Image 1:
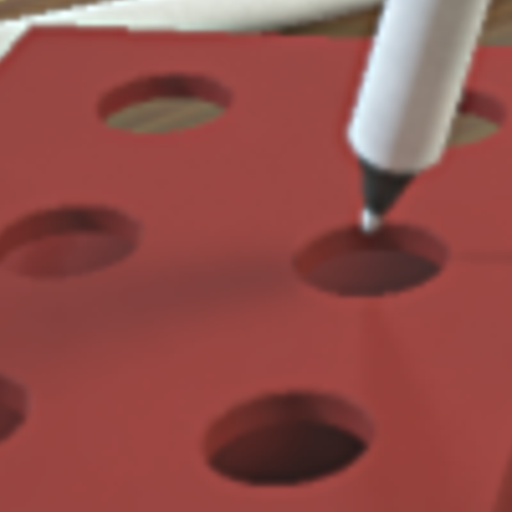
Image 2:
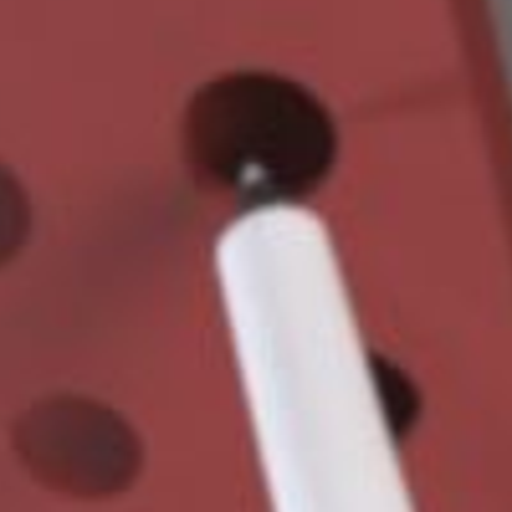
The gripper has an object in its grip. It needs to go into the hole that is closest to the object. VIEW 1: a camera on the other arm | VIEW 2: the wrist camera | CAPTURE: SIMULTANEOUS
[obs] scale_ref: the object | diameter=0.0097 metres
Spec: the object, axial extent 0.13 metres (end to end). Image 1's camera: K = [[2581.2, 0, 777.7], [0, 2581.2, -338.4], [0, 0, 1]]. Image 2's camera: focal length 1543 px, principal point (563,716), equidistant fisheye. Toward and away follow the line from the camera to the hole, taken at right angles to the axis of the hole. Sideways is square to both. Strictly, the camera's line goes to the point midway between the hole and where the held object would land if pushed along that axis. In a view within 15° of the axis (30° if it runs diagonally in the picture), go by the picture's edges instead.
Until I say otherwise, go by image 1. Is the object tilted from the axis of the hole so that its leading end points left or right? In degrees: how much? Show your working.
Leading end at (369,228)
20 mm back along its center line: (411,88)
If it were straight, that would be at (363,57)
The difference has a component of 46.4 px right
At about 9.75 px/mm, that's 46.4 / 9.75 = 4.8 mm
Its rear end leans asin(4.8 / 20) = 14° that way, so its leading end points left
=> Left, 14°

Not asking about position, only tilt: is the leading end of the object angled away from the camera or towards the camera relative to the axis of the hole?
Away
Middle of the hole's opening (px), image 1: (372,256)
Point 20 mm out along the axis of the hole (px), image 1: (366,87)
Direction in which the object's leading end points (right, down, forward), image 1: [-0.29, 0.83, 0.48]
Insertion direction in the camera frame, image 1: [-0.01, 0.96, 0.28]
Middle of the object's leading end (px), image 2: (252,169)
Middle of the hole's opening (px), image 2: (257,144)
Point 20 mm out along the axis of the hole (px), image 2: (212,253)
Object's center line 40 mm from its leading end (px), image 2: (330,463)
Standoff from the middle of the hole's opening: 3.8 mm
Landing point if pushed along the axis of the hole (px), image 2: (260,151)
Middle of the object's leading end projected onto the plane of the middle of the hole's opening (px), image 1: (370,260)

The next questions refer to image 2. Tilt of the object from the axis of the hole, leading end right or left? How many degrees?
Left, 21°
